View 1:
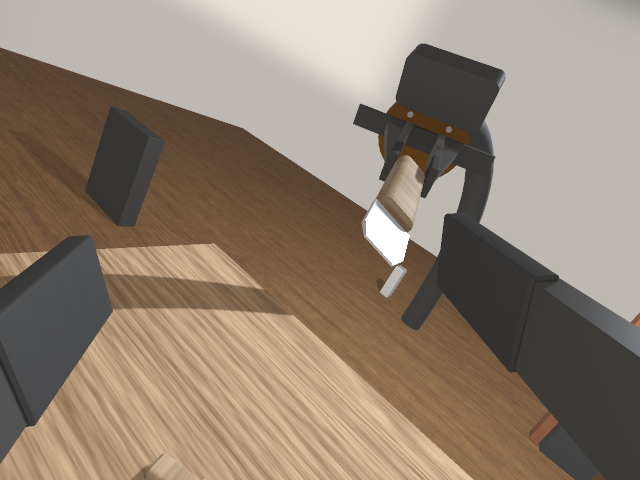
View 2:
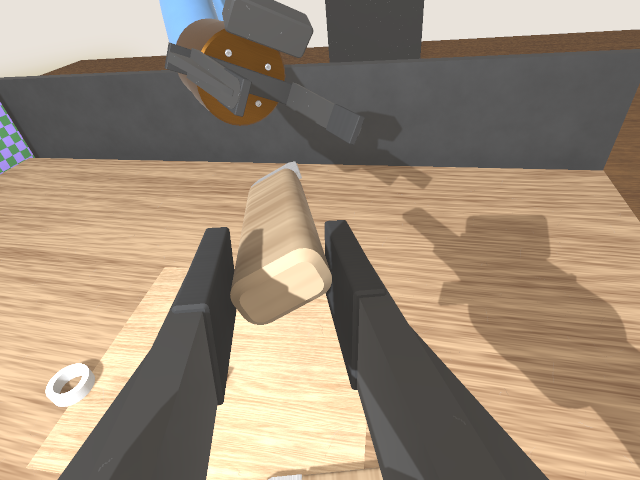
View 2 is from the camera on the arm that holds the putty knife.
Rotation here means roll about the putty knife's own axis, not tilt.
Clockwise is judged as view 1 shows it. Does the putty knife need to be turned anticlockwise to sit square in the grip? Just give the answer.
yes
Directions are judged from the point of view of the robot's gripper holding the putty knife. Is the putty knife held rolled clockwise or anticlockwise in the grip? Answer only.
anticlockwise
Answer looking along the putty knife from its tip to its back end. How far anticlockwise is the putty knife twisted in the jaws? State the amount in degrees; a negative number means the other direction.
-27
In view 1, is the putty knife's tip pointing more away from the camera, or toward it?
toward
